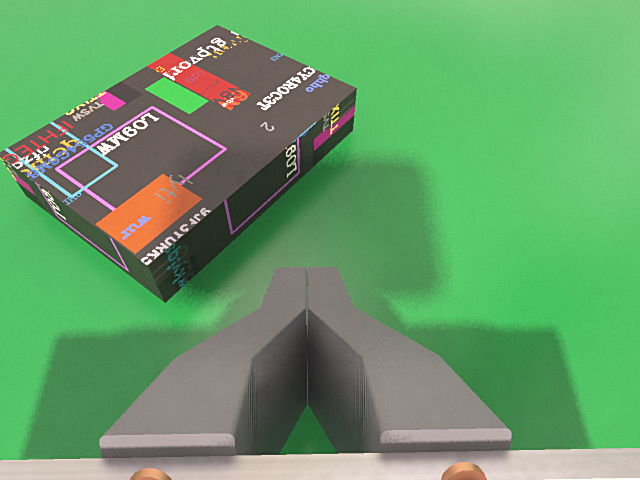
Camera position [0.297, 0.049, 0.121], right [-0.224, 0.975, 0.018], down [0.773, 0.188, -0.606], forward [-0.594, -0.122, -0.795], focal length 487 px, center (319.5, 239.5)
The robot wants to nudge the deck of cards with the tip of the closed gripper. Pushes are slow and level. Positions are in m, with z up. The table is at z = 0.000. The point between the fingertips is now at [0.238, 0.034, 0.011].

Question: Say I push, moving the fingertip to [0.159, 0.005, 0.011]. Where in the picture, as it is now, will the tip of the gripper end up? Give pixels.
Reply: [282, 105]

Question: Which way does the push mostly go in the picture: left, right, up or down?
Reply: up

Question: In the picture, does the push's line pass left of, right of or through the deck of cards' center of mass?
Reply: Right of it

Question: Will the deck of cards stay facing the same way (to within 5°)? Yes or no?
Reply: No

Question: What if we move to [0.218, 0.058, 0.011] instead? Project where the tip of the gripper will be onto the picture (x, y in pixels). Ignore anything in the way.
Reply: [408, 266]

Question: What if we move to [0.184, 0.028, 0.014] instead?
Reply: [327, 156]
